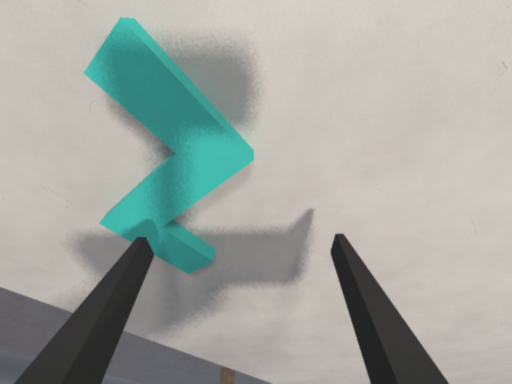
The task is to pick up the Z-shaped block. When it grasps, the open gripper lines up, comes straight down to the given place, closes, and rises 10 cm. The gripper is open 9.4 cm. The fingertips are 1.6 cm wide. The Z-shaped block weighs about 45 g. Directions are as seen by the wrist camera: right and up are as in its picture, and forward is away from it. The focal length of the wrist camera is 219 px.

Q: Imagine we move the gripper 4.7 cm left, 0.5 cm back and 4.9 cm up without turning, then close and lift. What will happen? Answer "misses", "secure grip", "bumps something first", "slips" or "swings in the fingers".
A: bumps something first
